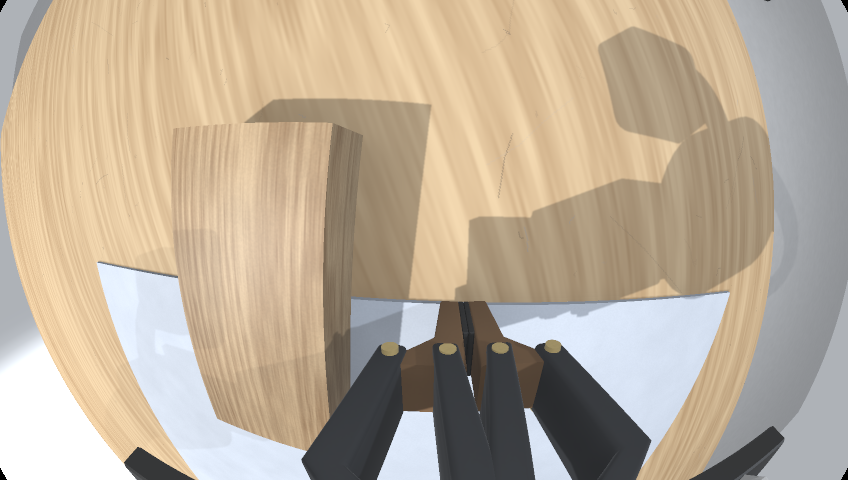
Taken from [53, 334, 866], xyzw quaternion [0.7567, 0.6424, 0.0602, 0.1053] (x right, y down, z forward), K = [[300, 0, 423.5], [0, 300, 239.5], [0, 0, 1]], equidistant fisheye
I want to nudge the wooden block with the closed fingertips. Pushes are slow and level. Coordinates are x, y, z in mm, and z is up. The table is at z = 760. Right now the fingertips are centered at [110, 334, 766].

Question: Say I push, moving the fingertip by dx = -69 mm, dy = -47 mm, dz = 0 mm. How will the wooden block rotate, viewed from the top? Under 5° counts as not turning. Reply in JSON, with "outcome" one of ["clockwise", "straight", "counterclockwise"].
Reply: {"outcome": "counterclockwise"}
